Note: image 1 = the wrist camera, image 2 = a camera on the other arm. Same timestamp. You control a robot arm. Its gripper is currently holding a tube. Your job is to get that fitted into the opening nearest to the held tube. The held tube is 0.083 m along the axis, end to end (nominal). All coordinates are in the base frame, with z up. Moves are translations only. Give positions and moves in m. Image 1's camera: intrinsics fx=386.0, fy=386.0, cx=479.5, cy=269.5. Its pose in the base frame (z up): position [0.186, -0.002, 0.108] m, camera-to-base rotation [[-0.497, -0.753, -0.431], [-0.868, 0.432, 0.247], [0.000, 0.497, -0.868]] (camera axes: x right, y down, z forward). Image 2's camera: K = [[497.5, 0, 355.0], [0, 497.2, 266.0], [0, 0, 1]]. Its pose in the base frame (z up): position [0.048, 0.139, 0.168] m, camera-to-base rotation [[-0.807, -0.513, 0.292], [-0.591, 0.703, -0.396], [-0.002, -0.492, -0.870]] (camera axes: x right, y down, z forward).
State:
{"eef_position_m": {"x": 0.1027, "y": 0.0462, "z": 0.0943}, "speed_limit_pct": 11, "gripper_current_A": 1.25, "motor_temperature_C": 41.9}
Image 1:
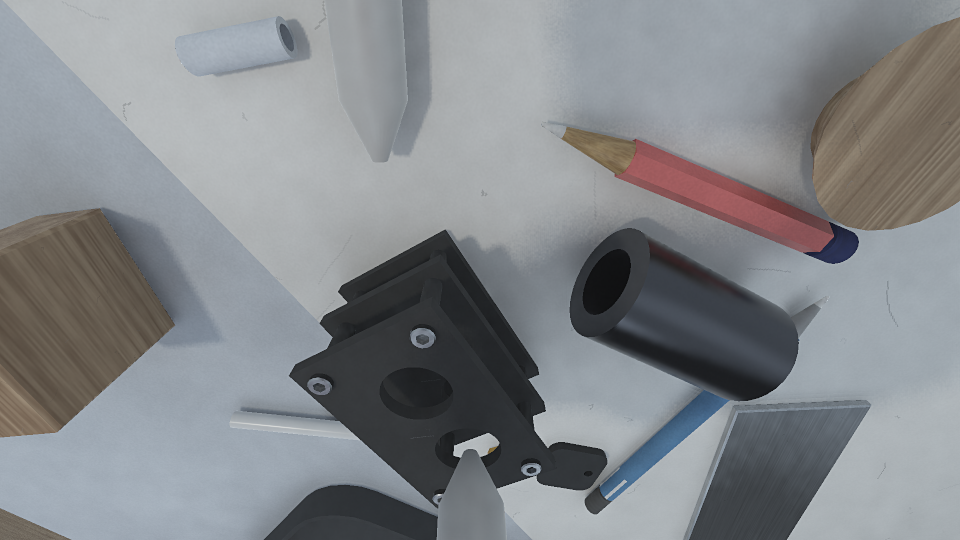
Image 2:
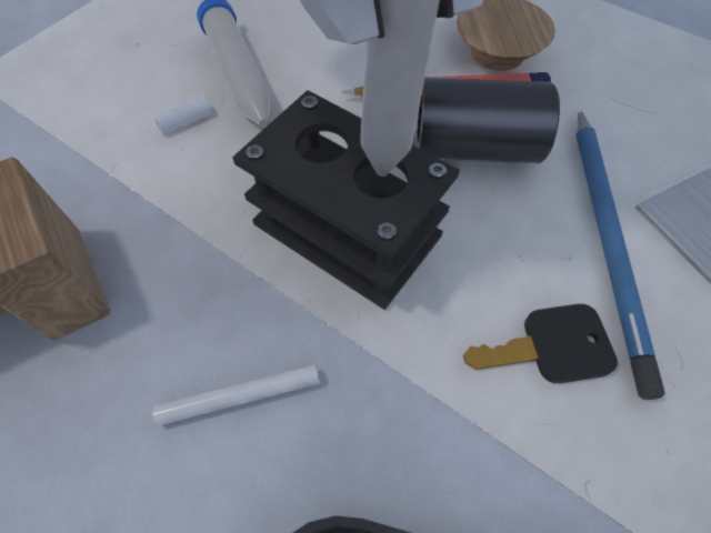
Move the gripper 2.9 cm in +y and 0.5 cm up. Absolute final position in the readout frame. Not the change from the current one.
{"x": 0.1027, "y": 0.0752, "z": 0.0993}

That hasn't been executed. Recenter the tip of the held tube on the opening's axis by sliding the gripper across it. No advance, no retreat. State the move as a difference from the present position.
{"x": -0.0001, "y": 0.0008, "z": 0.0000}
